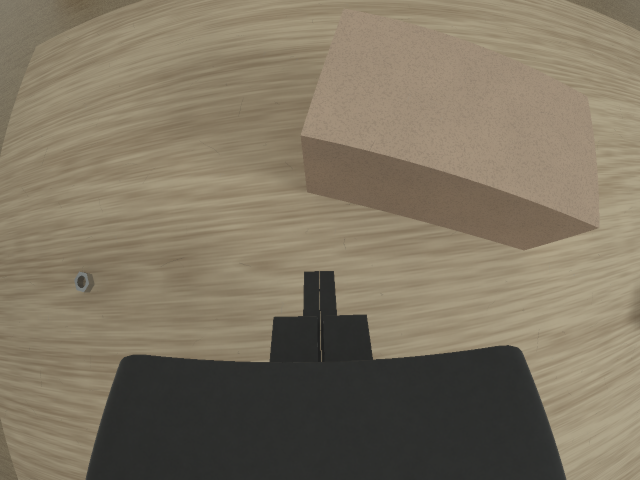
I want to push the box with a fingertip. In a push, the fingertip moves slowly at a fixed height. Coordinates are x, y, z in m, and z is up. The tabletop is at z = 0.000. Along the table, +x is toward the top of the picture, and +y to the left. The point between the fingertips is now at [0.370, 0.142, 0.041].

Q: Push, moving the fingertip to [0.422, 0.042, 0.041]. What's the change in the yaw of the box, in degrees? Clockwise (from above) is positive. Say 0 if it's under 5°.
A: -20

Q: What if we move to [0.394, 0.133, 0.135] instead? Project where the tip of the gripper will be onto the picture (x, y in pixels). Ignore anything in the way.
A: [370, 115]

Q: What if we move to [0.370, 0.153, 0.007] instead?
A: [299, 282]
